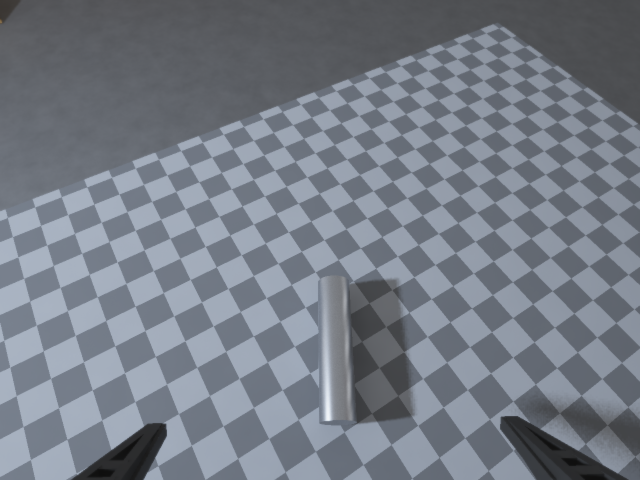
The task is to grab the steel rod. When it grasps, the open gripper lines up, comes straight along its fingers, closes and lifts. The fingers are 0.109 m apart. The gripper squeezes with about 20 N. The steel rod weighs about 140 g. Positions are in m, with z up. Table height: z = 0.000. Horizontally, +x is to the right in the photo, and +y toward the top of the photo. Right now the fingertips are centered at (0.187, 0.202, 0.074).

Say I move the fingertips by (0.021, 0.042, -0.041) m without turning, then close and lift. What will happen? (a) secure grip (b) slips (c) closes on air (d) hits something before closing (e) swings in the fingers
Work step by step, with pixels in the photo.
Open fingertips: (254, 341) and (487, 338)
Their height above the table: 0.033 m
Way in: clear.
Between the pads: nothing. They close 0.018 m short of it.
Answer: c

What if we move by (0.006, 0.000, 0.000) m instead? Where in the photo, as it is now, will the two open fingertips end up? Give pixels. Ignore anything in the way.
(185, 429) and (517, 422)

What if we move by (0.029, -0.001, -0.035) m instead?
(267, 442) and (537, 437)

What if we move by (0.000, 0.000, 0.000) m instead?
(166, 429) and (500, 422)

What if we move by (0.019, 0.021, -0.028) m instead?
(243, 381) and (506, 377)
